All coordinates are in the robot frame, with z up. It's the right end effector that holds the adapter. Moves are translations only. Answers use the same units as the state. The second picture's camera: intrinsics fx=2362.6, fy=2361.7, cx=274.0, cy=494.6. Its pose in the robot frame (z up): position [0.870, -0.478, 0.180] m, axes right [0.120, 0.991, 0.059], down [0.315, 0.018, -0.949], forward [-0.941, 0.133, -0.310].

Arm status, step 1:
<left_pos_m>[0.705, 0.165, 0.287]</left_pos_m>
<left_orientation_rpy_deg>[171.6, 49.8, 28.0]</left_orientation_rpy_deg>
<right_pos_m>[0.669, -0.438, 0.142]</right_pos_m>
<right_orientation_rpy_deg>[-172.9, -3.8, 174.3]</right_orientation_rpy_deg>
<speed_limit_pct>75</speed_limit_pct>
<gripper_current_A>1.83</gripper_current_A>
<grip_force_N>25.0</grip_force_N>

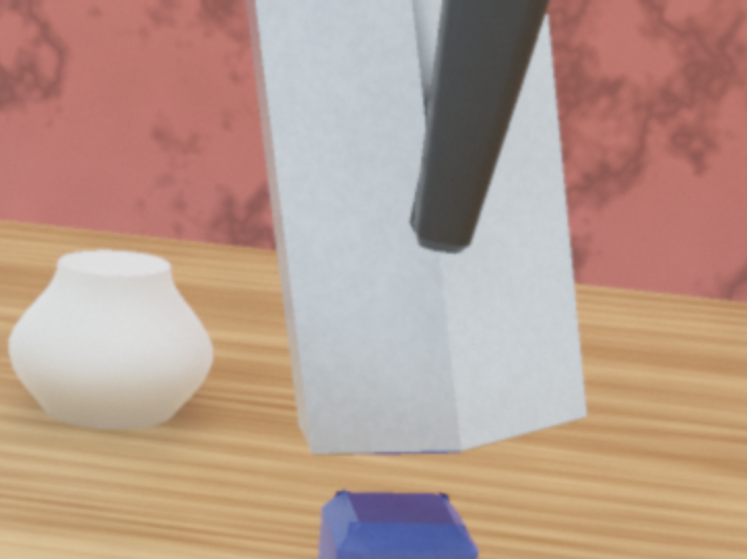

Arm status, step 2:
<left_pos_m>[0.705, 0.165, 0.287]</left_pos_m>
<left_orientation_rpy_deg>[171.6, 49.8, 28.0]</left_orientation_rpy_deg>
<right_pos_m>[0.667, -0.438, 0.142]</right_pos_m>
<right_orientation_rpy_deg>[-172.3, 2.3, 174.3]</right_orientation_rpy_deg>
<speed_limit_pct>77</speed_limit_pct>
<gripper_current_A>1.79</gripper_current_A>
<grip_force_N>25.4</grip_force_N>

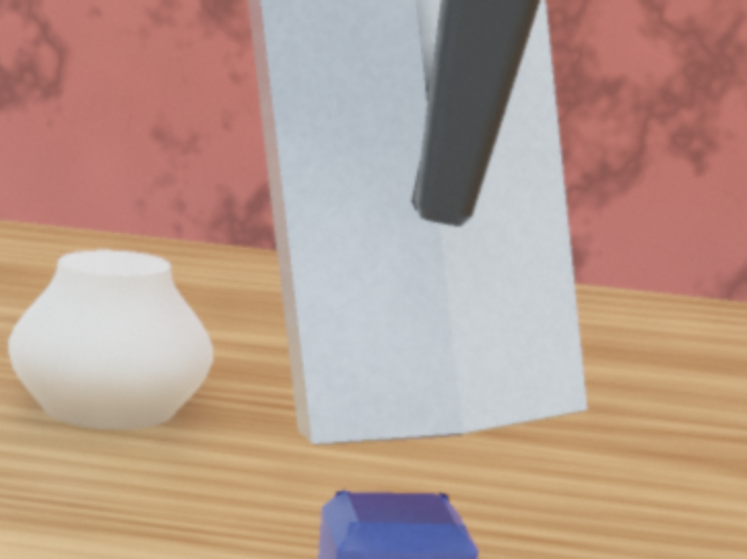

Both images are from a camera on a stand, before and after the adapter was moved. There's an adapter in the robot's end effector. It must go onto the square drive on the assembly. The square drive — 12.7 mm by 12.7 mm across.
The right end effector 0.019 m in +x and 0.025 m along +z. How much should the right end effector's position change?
[0.019, 0.000, 0.025]
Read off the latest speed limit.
77%
